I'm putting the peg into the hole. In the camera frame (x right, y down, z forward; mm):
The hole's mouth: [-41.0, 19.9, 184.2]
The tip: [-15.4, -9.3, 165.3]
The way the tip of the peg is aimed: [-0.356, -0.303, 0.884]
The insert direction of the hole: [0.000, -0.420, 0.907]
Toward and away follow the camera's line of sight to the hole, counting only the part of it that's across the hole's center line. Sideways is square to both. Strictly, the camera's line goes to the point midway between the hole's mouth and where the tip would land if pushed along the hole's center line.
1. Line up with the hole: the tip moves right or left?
Left
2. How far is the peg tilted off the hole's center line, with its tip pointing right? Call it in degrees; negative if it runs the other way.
-18
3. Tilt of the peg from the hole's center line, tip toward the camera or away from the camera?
Away
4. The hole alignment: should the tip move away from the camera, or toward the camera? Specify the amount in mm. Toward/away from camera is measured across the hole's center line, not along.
Away, 41.1 mm
